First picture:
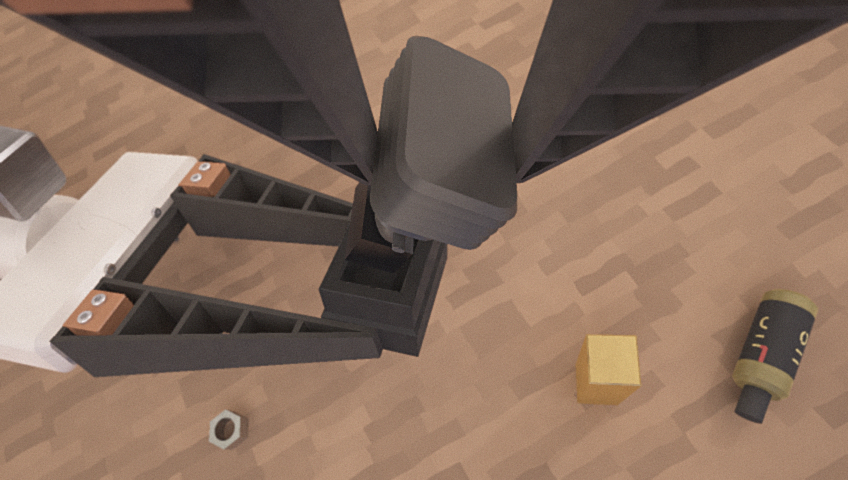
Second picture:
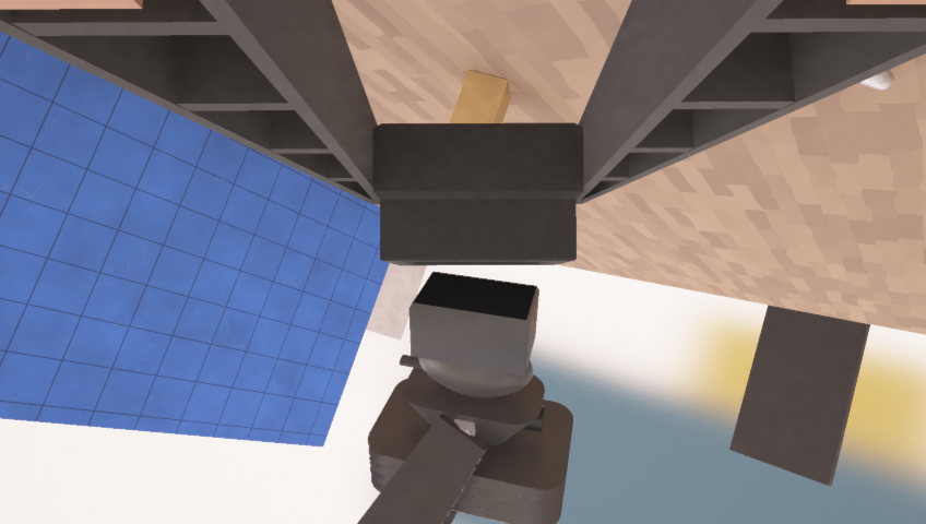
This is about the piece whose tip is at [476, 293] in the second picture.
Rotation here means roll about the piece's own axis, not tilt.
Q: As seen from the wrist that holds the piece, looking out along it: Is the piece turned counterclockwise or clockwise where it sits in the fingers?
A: Clockwise
